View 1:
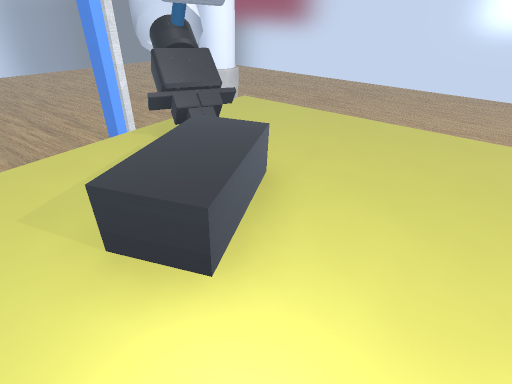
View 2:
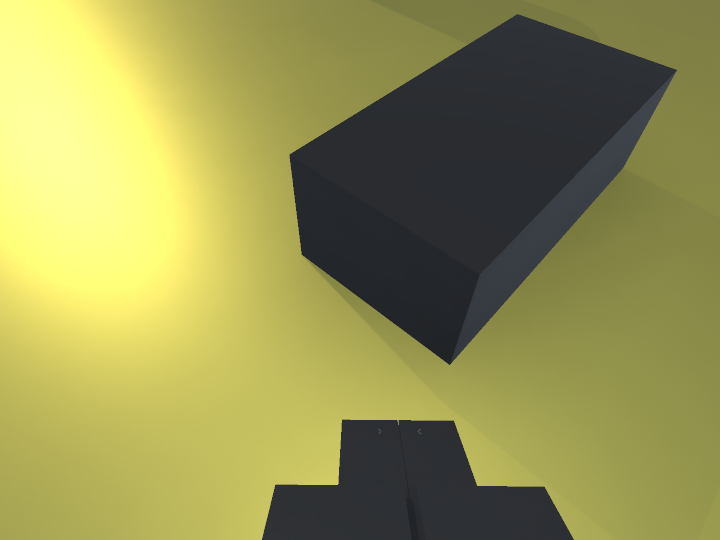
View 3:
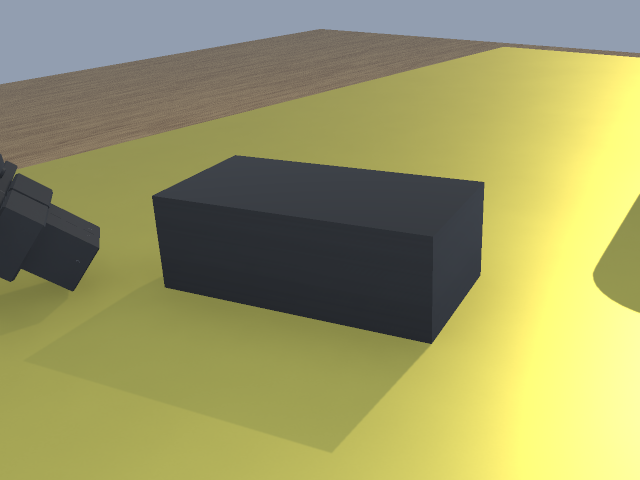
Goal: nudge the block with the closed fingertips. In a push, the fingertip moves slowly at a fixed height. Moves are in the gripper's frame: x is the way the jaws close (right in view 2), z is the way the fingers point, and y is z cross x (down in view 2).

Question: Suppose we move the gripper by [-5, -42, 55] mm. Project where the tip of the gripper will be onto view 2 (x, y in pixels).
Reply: [372, 246]

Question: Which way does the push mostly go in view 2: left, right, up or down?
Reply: up

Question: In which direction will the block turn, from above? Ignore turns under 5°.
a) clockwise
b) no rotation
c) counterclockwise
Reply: a
